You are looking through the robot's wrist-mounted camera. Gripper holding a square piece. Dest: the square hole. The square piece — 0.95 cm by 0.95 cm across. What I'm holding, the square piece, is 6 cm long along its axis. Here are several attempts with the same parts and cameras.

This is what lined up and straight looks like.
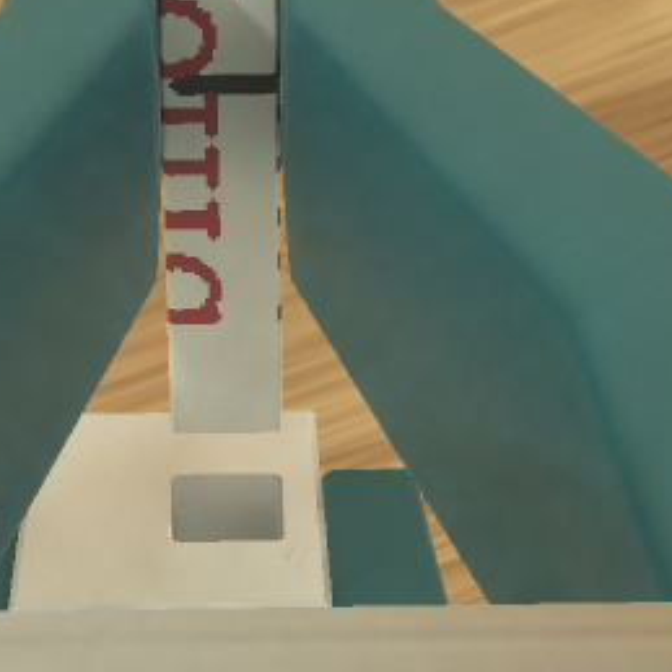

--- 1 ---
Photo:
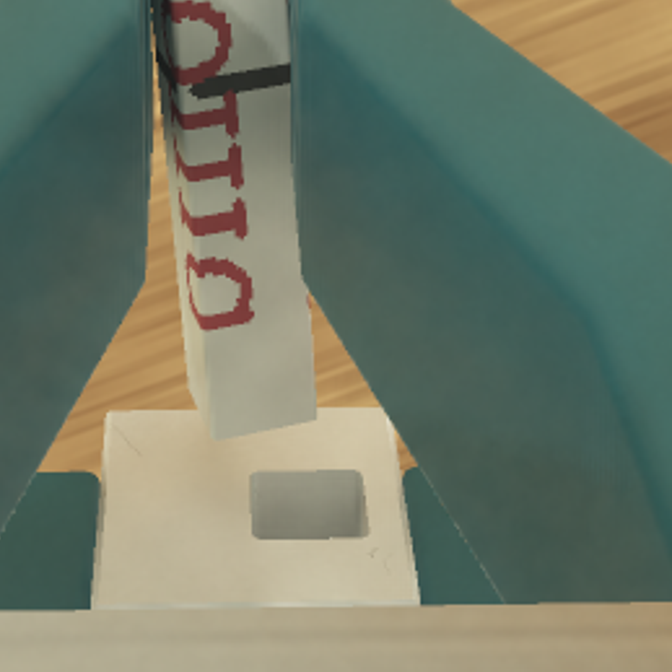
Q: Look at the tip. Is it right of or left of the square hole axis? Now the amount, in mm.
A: 4.9 mm left
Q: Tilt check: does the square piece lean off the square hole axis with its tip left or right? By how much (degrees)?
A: 4° right
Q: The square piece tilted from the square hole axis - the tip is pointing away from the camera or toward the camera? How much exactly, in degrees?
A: 0°
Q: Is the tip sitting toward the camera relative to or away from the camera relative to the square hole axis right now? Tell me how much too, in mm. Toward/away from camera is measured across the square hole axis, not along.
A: 2.1 mm away
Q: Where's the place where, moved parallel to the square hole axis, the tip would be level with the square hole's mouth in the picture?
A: (253, 489)
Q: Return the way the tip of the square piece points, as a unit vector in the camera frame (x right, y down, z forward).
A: [0.09, 0.92, 0.38]

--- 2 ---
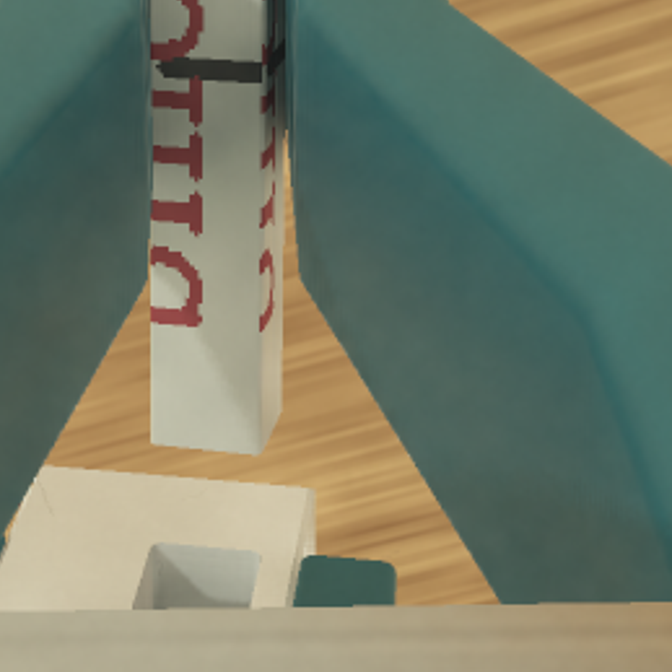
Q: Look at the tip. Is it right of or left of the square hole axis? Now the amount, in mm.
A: 2.0 mm right
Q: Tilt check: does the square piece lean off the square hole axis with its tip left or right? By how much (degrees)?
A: 1° left
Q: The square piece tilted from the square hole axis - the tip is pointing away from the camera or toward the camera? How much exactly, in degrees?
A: 9° toward
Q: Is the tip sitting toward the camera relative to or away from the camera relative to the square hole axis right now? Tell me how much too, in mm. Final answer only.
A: 0.5 mm toward
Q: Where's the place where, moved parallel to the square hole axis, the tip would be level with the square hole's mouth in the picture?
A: (220, 585)
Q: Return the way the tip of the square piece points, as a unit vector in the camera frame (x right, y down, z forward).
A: [0.00, 0.97, 0.25]

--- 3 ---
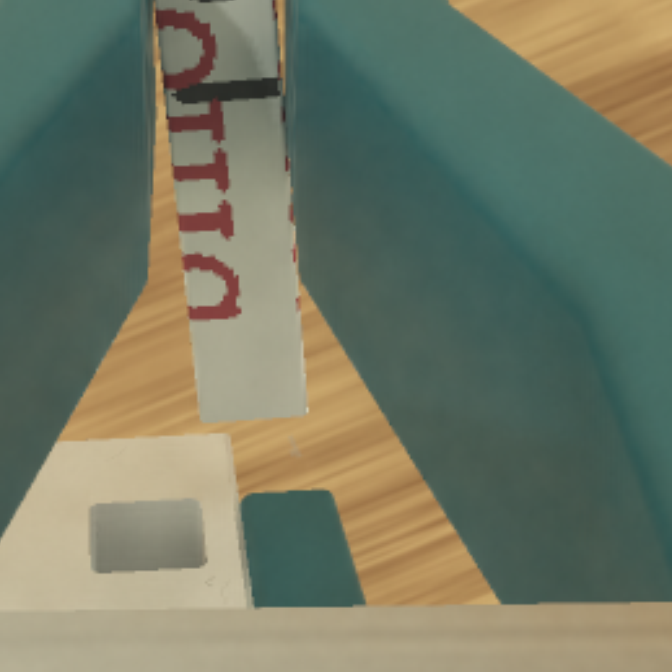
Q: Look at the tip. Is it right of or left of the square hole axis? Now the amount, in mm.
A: 9.7 mm right
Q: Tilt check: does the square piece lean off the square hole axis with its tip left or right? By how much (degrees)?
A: 4° right
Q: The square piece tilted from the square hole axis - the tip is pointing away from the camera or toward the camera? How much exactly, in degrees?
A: 4° away
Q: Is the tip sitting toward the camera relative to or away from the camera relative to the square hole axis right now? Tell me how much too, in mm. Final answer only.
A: 5.1 mm away
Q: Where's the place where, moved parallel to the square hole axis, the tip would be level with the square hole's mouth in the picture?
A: (254, 498)
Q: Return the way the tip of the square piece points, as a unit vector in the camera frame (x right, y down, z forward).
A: [0.09, 0.88, 0.46]

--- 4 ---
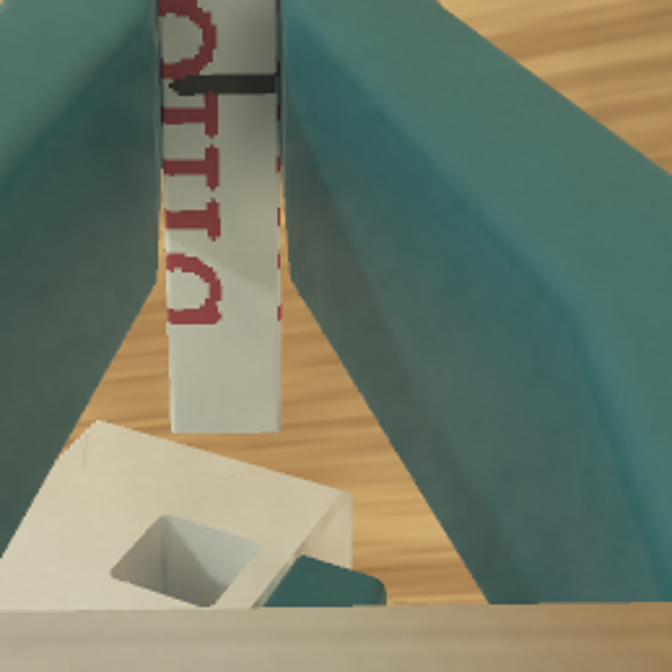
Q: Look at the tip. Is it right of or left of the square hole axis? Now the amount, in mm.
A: 3.8 mm right
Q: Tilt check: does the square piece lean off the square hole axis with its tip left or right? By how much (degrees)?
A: 0°
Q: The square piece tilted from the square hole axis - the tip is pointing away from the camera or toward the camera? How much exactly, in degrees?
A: 0°
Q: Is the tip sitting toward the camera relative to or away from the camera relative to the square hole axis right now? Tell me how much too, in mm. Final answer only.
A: 6.2 mm away
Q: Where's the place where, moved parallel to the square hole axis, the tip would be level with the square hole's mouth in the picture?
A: (227, 515)
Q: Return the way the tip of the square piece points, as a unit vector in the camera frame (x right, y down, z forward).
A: [0.02, 0.92, 0.39]

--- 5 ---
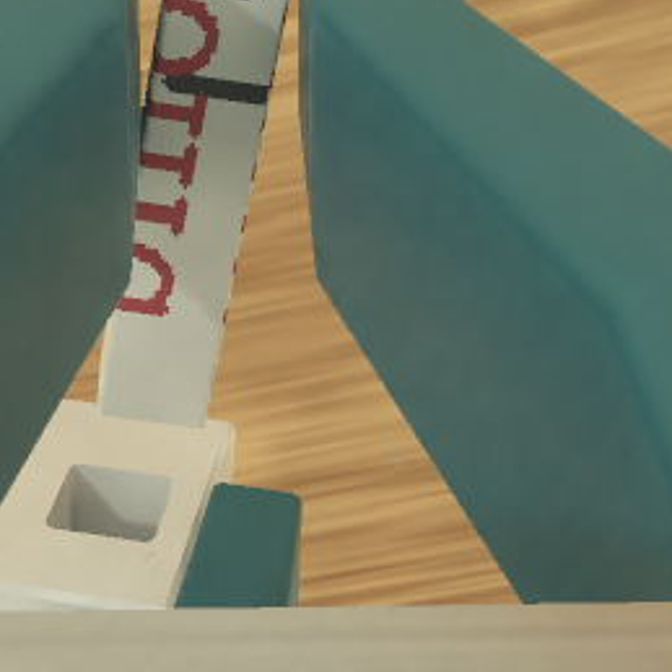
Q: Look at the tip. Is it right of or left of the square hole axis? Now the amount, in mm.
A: 3.5 mm right
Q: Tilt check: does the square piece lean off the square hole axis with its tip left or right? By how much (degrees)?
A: 8° left
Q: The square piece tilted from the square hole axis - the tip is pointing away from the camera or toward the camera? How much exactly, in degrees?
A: 2° away
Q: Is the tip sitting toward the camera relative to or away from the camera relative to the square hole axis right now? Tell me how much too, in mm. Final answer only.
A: 2.6 mm toward
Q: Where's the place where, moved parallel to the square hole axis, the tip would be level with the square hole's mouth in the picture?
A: (149, 519)
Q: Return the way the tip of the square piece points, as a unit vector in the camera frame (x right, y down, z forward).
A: [-0.16, 0.89, 0.42]

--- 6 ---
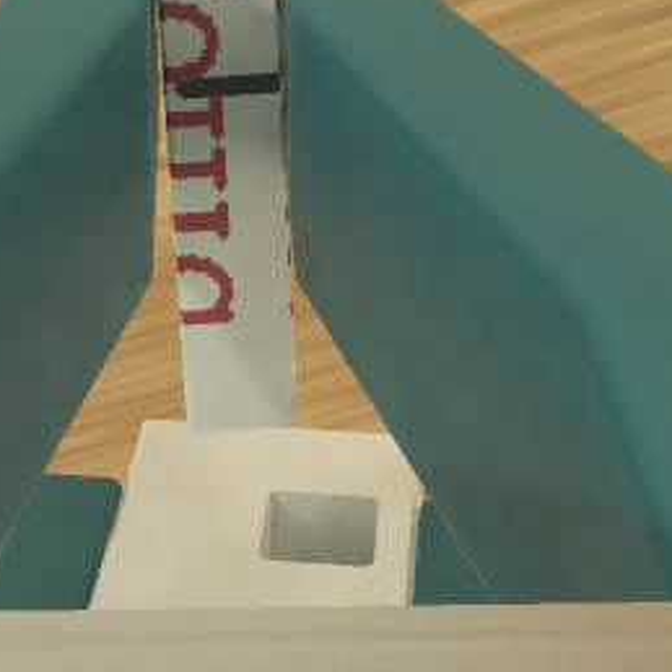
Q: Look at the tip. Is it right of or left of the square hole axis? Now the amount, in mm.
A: 7.0 mm left
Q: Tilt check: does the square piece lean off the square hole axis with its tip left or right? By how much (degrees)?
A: 2° right
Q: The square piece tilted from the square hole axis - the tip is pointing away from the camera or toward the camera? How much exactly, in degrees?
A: 1° away
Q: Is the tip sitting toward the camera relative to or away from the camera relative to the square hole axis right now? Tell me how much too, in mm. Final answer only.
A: 2.1 mm away
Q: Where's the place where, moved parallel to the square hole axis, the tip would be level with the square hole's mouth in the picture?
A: (241, 513)
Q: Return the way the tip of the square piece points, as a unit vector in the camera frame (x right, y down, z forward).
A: [0.06, 0.91, 0.41]

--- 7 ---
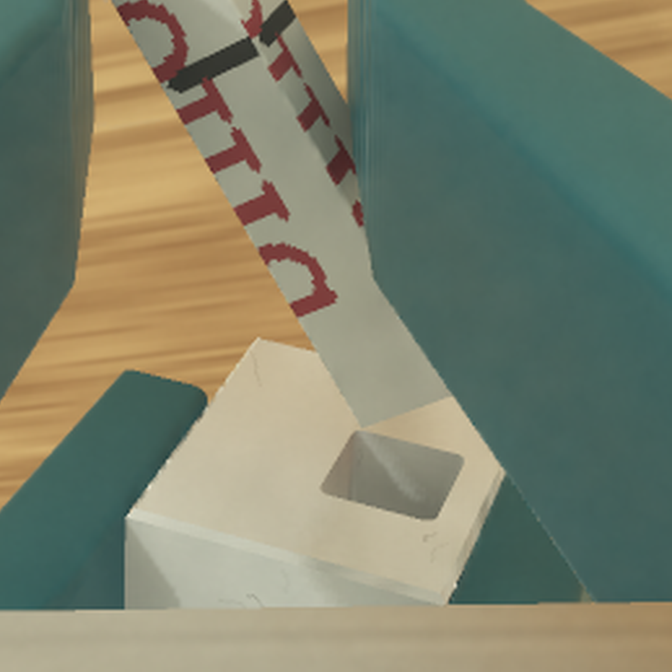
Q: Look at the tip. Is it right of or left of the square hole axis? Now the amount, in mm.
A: 1.7 mm right
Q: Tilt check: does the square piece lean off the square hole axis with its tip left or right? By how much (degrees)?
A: 33° right
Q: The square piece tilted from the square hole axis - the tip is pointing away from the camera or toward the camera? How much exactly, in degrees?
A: 10° toward
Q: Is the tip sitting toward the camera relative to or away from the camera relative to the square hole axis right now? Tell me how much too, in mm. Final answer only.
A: 0.3 mm away
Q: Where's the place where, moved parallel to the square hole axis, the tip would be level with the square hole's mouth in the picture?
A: (414, 474)
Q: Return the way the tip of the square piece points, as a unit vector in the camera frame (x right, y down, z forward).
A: [0.50, 0.86, 0.14]
